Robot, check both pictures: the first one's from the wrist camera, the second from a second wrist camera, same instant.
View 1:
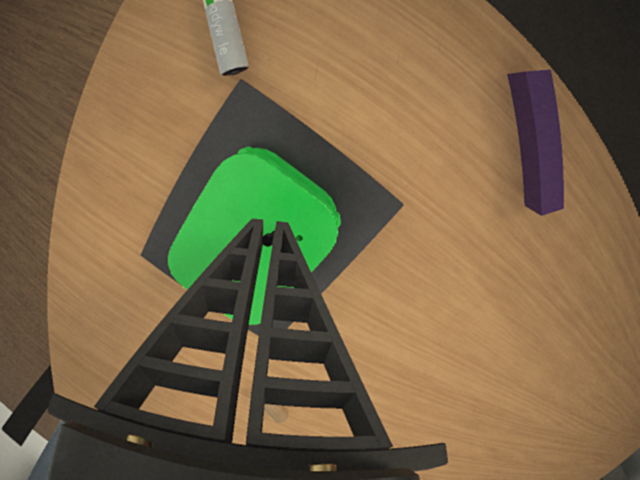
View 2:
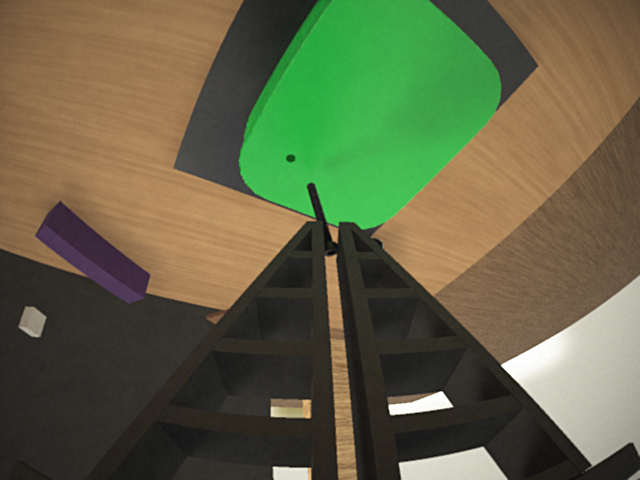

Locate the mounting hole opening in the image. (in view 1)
(299, 238)
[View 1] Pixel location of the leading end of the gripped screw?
(286, 224)
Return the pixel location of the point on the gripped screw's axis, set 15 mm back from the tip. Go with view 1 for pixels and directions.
(276, 233)
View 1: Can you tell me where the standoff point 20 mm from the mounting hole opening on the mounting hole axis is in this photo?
(295, 257)
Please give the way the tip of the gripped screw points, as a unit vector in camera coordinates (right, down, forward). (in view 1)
[0.18, -0.27, 0.95]
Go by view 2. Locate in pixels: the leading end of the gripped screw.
(310, 185)
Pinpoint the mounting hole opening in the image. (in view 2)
(290, 158)
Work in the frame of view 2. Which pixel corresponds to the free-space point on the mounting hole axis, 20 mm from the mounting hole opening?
(292, 199)
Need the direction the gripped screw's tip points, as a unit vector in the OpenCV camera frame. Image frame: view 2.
[-0.22, -0.82, 0.53]
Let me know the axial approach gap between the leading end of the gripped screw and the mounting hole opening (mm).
4.9
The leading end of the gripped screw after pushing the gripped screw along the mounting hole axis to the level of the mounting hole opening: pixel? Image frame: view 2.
(309, 176)
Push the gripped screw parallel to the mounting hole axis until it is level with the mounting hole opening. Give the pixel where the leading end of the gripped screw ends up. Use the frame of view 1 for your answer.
(287, 221)
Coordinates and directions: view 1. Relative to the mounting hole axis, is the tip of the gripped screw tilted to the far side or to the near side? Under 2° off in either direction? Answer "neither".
far side
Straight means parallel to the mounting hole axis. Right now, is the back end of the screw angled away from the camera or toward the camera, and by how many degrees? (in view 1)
Toward the camera, 5 degrees
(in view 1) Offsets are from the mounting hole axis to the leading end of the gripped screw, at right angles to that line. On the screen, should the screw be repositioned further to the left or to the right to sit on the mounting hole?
It should be repositioned further to the right.
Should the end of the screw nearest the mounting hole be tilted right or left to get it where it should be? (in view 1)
left
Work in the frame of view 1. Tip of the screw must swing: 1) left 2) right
1
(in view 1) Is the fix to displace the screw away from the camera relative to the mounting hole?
Yes
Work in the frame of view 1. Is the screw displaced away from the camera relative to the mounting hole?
No
